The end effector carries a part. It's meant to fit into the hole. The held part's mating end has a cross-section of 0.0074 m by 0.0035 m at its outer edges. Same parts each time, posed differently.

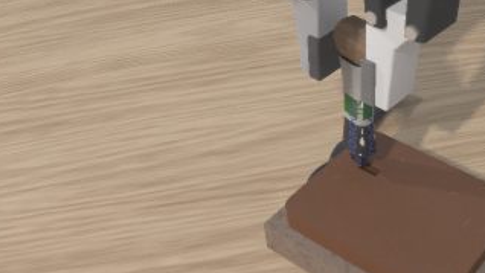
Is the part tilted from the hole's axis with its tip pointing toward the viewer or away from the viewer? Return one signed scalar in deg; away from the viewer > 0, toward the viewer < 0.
-5
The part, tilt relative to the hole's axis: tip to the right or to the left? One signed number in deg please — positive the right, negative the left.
1
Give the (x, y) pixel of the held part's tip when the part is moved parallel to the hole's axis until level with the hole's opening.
(359, 164)
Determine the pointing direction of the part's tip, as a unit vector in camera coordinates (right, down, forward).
[0.00, 0.80, 0.60]

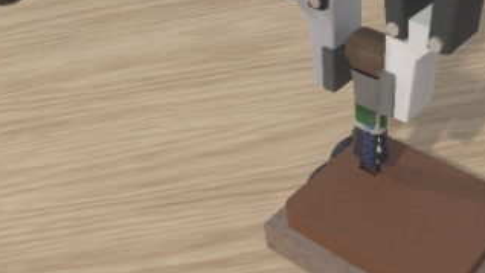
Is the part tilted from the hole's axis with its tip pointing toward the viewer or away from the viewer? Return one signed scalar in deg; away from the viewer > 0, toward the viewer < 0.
0
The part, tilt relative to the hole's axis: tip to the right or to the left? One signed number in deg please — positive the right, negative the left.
0
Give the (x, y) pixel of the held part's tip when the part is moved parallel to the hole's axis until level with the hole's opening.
(370, 168)
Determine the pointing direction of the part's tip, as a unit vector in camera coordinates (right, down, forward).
[-0.02, 0.74, 0.67]
